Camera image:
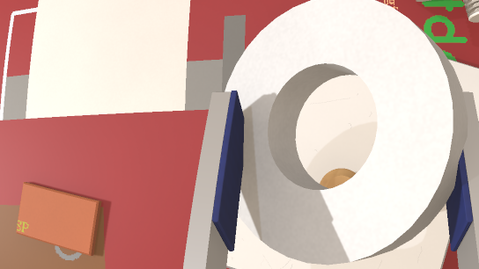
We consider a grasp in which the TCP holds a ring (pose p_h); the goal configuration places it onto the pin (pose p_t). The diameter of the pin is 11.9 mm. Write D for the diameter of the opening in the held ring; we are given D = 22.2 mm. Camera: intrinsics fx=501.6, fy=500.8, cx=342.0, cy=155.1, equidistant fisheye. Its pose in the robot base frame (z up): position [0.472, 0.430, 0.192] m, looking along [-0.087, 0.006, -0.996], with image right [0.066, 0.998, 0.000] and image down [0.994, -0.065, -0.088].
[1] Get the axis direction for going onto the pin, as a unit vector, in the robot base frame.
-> [0.00, 0.00, -1.00]
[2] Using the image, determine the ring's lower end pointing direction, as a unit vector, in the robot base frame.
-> [0.03, 0.48, -0.88]
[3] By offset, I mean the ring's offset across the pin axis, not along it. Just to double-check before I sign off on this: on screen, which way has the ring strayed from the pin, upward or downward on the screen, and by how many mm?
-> Upward, 10.5 mm
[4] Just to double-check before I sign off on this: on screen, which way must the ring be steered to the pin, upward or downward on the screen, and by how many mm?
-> Downward, 10.5 mm
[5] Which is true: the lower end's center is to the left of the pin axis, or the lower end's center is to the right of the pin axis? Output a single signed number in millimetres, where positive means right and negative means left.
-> 0.7
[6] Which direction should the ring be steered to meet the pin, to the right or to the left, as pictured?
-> It should be steered to the left.
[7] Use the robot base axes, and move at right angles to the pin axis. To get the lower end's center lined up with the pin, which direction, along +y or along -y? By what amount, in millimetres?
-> 1.3 mm -y
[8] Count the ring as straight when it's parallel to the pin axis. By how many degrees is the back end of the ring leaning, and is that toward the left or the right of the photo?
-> 29°, toward the left.
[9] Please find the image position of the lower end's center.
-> [344, 132]
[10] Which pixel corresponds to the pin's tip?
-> [341, 190]
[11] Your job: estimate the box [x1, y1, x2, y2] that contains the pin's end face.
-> [326, 175, 356, 206]
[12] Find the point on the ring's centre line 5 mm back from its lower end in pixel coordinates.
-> [331, 128]
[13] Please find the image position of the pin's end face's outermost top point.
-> [341, 175]
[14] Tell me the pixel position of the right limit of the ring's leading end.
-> [468, 123]
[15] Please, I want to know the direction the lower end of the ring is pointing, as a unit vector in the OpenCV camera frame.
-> [0.48, 0.08, 0.87]
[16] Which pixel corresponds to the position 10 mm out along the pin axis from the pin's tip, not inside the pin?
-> [341, 190]
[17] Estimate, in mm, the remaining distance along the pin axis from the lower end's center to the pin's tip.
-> Unclear from nearly end-on: about 32 to 46 mm. A look from the side would settle it.
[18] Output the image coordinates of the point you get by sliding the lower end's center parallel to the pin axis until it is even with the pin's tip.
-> [343, 150]
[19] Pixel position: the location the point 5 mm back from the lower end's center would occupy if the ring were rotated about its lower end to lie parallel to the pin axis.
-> [344, 128]
